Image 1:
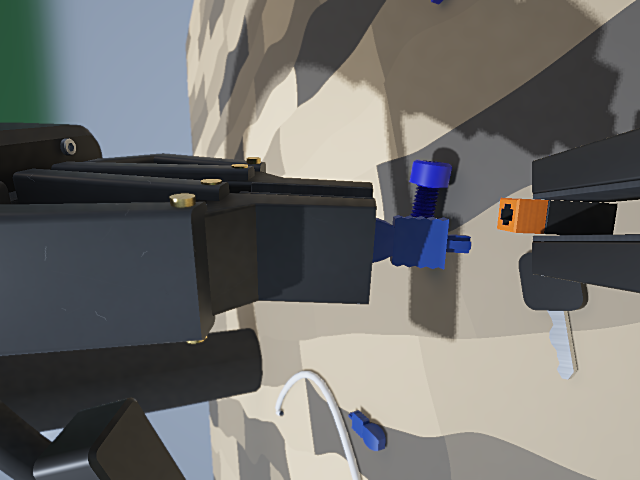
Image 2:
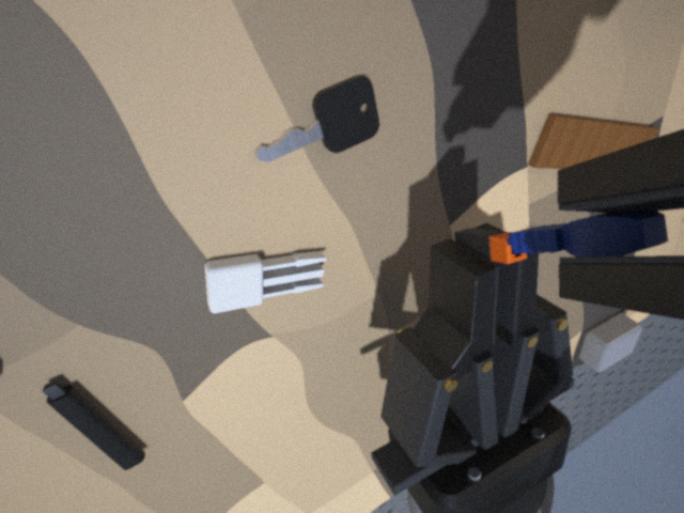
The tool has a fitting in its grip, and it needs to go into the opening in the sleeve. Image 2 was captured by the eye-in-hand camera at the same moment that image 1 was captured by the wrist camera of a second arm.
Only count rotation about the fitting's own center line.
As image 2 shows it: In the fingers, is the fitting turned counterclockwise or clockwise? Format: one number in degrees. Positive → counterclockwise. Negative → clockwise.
11

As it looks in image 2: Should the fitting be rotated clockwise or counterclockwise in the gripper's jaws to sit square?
clockwise
